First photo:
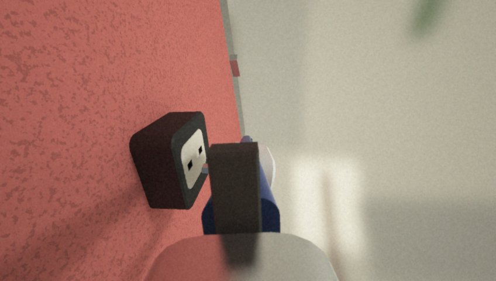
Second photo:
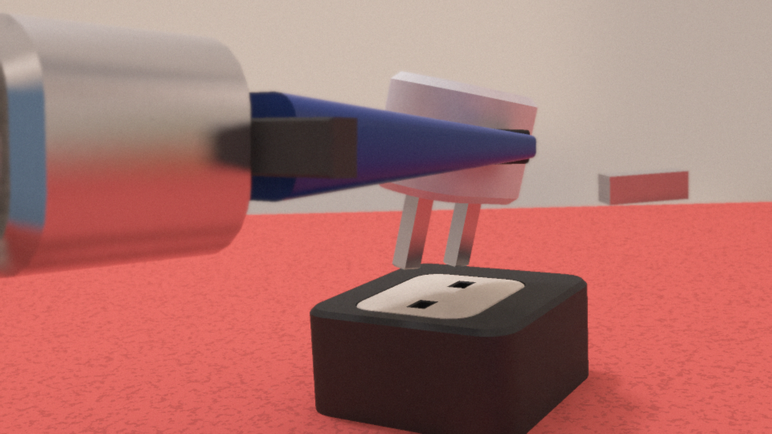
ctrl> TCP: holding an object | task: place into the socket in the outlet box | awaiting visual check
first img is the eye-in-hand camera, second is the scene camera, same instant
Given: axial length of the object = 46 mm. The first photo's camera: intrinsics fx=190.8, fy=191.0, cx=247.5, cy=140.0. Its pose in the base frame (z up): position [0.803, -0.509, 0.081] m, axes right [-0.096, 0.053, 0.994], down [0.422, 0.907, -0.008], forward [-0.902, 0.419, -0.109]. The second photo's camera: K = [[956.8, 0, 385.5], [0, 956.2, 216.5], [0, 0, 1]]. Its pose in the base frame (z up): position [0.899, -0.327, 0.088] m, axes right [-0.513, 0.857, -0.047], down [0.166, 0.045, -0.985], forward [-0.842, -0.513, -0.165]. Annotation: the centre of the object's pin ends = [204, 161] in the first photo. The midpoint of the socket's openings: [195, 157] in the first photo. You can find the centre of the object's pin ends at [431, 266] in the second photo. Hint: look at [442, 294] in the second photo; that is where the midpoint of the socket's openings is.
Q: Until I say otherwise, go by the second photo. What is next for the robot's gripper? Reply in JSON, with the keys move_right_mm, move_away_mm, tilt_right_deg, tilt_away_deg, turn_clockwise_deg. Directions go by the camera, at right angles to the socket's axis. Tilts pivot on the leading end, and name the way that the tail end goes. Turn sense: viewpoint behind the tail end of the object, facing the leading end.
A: {"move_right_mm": 2.5, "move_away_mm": 4.9, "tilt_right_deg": -14, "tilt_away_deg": -2, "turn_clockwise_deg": -8}
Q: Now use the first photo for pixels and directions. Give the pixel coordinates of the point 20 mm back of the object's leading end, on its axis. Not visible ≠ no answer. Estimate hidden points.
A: [232, 163]
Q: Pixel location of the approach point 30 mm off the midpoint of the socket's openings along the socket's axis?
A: [235, 157]
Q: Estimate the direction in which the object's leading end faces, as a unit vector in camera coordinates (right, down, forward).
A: [-0.99, -0.10, -0.10]
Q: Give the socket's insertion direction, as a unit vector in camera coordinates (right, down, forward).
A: [-0.99, 0.01, 0.11]
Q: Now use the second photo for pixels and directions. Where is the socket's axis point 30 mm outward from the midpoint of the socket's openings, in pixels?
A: [438, 179]
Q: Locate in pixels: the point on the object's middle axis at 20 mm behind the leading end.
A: [447, 189]
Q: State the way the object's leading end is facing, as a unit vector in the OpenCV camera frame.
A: [-0.19, 0.97, 0.13]
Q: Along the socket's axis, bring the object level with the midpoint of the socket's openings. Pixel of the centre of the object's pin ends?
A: [433, 299]
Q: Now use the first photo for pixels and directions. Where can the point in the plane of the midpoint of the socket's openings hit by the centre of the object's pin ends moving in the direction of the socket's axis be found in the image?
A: [193, 161]
